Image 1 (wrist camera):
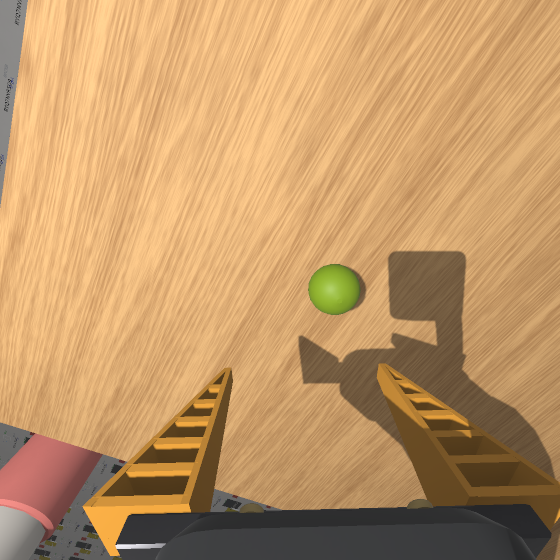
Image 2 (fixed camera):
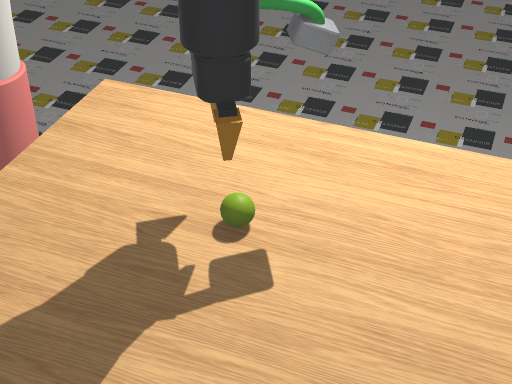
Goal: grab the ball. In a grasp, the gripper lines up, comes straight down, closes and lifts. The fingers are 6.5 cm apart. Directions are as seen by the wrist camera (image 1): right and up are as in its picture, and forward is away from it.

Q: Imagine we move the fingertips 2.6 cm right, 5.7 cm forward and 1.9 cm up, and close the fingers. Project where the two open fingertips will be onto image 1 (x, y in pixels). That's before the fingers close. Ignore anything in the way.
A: (286, 314) and (382, 311)

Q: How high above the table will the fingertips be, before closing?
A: 2.3 cm

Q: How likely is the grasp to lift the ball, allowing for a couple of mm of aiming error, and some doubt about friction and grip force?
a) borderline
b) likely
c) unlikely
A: a

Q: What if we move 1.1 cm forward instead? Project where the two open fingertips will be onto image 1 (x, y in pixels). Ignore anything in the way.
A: (236, 366) and (369, 362)

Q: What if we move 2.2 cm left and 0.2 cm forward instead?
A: (184, 372) and (327, 369)
